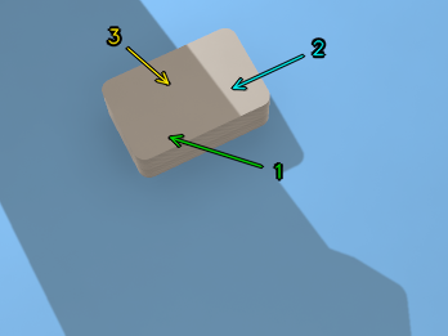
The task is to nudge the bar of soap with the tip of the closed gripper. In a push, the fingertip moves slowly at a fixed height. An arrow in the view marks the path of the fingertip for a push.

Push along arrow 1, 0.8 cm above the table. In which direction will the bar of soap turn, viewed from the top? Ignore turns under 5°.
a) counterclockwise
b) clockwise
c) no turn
b
